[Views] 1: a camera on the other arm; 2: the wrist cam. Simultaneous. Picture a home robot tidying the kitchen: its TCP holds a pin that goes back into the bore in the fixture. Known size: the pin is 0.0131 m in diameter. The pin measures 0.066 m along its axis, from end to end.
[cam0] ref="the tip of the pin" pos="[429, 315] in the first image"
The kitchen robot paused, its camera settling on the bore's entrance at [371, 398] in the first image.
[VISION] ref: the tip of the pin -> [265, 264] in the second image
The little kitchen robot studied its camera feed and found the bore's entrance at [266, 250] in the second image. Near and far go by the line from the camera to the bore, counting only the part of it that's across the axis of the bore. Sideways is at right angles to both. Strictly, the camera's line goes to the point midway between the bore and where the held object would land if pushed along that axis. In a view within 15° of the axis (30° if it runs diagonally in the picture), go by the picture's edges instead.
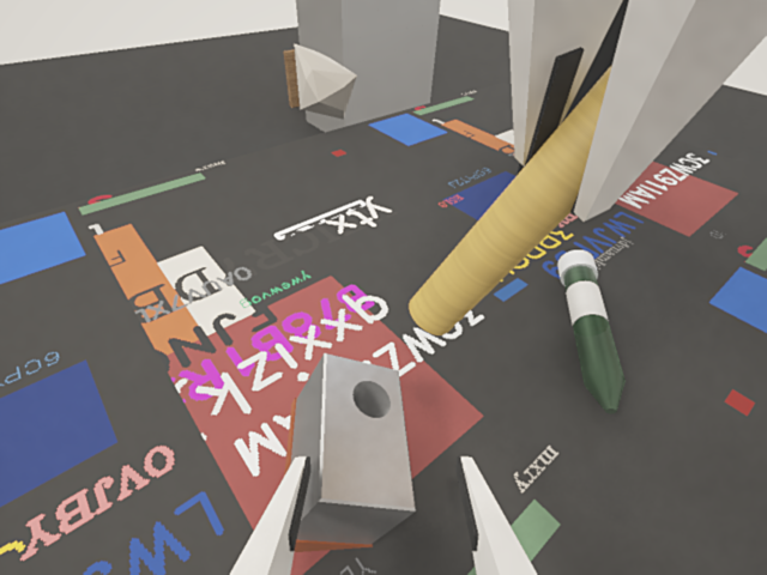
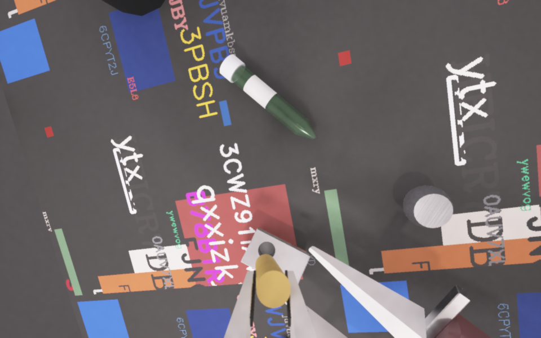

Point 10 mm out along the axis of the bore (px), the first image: [384, 382]
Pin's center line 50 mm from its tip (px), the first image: [572, 163]
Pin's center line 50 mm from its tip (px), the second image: [270, 280]
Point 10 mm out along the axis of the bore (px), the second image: [266, 251]
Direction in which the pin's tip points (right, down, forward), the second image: [-0.07, 0.24, 0.97]
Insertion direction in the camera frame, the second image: [0.00, 0.22, 0.98]
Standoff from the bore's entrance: 44.8 mm
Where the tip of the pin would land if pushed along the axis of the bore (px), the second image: [266, 255]
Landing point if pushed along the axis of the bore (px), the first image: [361, 401]

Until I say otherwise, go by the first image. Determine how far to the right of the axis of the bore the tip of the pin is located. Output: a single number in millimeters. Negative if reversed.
-2.0

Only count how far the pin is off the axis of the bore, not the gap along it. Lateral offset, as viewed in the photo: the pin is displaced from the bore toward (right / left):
Left

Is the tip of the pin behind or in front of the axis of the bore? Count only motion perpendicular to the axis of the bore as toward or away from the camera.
In front

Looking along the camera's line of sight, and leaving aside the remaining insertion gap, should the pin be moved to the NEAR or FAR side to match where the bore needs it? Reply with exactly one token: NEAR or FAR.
FAR

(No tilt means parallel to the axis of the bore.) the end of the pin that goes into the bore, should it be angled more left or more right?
right

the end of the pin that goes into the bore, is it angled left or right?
left

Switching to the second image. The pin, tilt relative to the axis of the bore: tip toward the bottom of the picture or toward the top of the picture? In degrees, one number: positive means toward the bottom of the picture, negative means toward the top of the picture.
1
